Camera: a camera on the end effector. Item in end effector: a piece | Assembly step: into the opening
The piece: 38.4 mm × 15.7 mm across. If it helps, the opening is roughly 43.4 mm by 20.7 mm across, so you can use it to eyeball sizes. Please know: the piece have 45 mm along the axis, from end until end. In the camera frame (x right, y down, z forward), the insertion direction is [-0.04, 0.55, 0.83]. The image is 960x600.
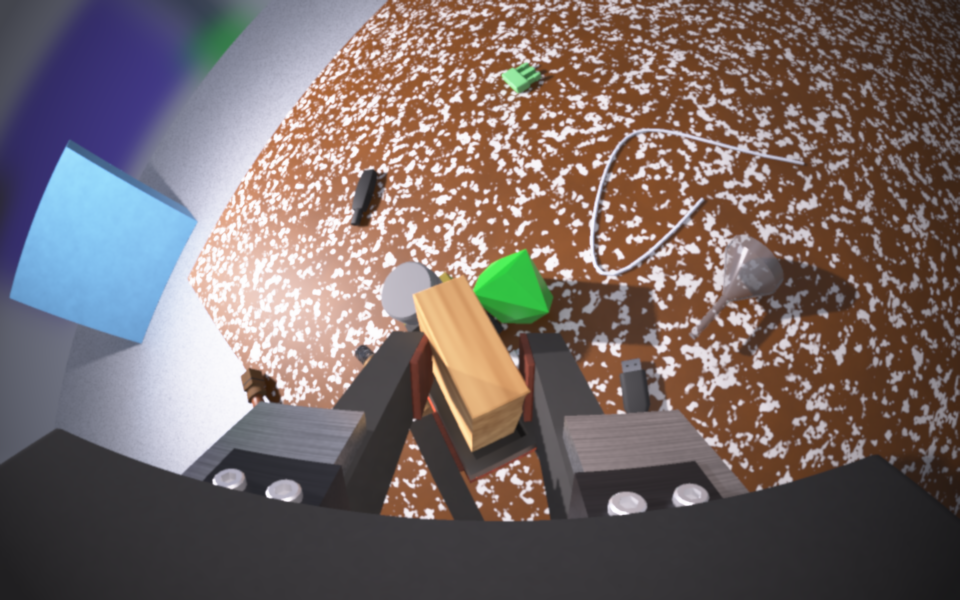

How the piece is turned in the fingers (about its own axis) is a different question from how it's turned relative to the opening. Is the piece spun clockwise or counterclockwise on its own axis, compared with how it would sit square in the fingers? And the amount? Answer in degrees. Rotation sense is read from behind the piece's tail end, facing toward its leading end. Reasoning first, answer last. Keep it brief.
Across its leading end, its midline runs from (449, 403) to (487, 386)
Square in the fingers, that would run from (447, 394) to (489, 395)
So it's rolled about 27° counterclockwise
Answer: Counterclockwise, 27°
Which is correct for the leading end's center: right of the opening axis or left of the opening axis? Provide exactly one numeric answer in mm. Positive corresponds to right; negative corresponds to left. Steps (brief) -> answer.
Leading end at (468, 395), opening at (474, 395)
Gap along the axis ≈ 3.5 mm
Pushed straight in, it lands at (468, 398)
Its miss has a component of 6.3 px left
Scale that way ≈ 2.75 px/mm
Offset = 6.3 / 2.75 = 2.3 mm
Answer: -2.3
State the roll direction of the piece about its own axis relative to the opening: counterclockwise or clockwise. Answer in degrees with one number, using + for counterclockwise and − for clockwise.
-1
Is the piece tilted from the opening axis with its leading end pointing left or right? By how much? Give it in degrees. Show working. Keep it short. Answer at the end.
Leading end at (468, 395)
30 mm back along its center line: (468, 362)
If it were straight, that would be at (469, 361)
The difference has a component of 0.8 px left
At about 3.47 px/mm, that's 0.8 / 3.47 = 0.2 mm
Its tail end leans asin(0.2 / 30) = 0° that way
Answer: 0°
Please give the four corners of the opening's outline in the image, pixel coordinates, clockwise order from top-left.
(425, 358), (473, 337), (528, 433), (476, 460)
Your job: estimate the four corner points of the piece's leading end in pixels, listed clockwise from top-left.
(428, 359), (465, 344), (511, 432), (472, 450)
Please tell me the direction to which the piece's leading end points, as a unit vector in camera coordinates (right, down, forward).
[-0.03, 0.54, 0.84]
